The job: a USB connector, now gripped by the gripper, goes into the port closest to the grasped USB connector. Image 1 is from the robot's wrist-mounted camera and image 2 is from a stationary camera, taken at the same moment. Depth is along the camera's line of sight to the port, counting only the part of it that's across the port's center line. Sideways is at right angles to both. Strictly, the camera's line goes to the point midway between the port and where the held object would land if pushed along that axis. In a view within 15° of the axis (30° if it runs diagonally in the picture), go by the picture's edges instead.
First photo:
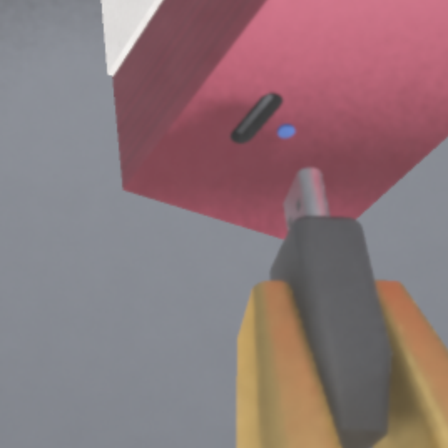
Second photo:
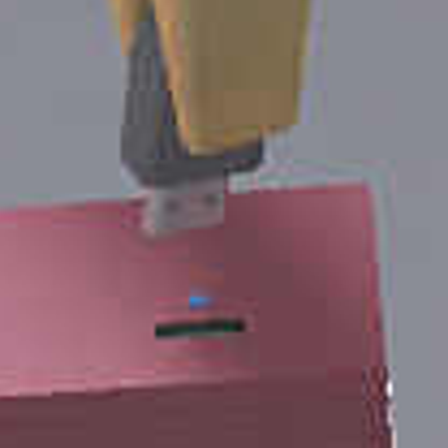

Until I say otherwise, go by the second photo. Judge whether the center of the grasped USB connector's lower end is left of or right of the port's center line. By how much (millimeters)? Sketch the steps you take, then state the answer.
Tip at (183, 224), port at (199, 329)
Gap along the axis ≈ 10.3 mm
Pushed straight in, it lands at (191, 312)
Its miss has a component of 6.6 px left
Scale that way ≈ 10.44 px/mm
Offset = 6.6 / 10.44 = 0.6 mm
So: left, 0.6 mm
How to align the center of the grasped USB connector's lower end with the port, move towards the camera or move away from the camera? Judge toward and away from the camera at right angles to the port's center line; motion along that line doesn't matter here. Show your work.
The second photo: tip at (183, 224), port at (199, 329)
The first photo: tip at (301, 187), port at (256, 119)
Let g be the gap along the axis, d the offset away from the second photo's camera, and s the offset to the right in the second photo
s ≈ -0.6 mm
In the second photo it looks 10.0 mm out along the axis: 0.81 g + 0.58 d = 10.0
In the first photo it looks 2.5 mm across the axis (right is positive): 0.72 d - 0.7 s = 2.5
Solving: g = 10.3 mm, d = 2.9 mm
So: towards
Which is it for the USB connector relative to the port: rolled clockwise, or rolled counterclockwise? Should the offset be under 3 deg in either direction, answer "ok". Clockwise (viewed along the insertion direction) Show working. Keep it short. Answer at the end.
Across its tip, its midline runs from (143, 231) to (221, 218)
Matched to the port, that would run from (139, 221) to (226, 228)
So it's rolled about 25° counterclockwise
So: counterclockwise
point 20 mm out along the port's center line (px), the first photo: (299, 259)
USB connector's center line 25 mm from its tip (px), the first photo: (346, 437)
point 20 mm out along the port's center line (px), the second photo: (183, 155)
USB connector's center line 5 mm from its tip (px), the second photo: (188, 181)
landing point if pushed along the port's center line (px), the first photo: (279, 121)
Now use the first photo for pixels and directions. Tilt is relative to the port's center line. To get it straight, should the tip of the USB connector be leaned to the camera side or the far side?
Lean it 8° to the far side.
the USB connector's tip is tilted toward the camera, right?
yes
